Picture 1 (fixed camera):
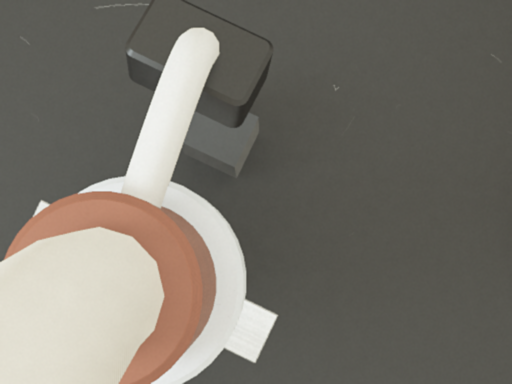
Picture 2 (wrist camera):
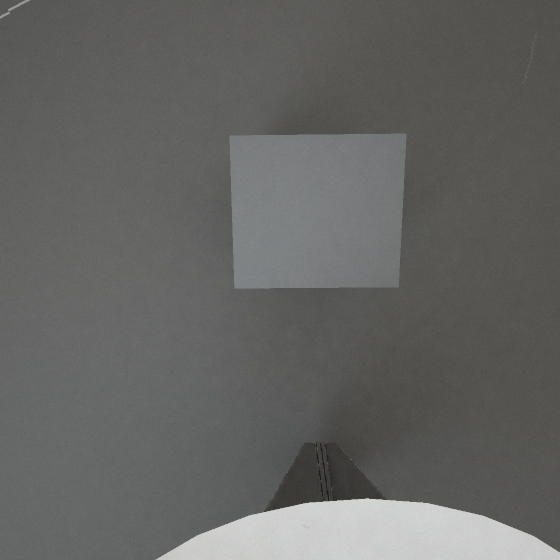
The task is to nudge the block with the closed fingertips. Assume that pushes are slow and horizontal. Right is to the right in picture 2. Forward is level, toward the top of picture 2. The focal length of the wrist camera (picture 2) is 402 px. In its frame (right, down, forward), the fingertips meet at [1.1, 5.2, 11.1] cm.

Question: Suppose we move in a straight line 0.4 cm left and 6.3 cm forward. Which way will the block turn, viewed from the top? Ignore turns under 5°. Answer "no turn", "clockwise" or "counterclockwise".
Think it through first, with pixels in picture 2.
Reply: The push goes from [319, 468] to [307, 242].
In picture 2, it goes mostly up.
The center of mass is at [310, 210]. Projected to the push's height, it's at [306, 209].
The push's line passes through the center of mass.
Pushing up, through the center of mass, slides it with almost no turn.
Answer: no turn

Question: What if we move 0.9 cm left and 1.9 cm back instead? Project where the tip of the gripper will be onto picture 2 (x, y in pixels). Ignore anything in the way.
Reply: [288, 526]
